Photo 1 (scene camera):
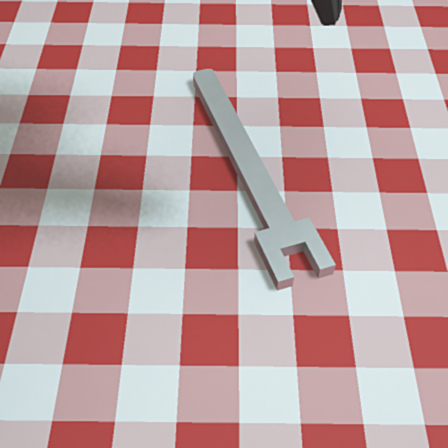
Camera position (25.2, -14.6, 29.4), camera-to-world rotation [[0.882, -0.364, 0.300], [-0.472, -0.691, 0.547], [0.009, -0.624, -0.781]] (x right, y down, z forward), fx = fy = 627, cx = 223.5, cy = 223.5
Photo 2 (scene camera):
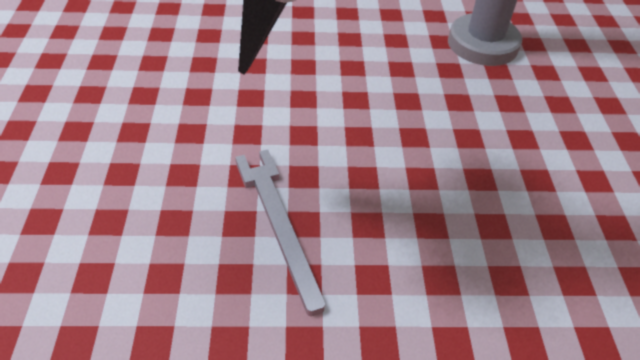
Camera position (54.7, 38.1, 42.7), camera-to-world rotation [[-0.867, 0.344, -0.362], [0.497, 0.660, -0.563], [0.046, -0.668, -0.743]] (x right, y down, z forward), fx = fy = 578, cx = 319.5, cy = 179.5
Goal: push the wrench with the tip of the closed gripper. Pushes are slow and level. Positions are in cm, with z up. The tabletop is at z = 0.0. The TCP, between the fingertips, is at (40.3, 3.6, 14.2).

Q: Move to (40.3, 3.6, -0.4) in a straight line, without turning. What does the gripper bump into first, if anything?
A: The wrench
